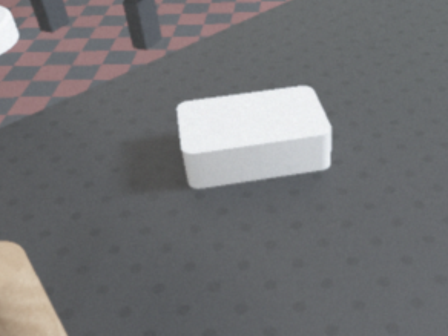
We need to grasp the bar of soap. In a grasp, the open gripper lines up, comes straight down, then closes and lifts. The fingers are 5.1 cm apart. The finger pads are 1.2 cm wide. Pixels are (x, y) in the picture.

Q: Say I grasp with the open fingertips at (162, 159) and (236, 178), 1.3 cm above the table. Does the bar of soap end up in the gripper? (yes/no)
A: no
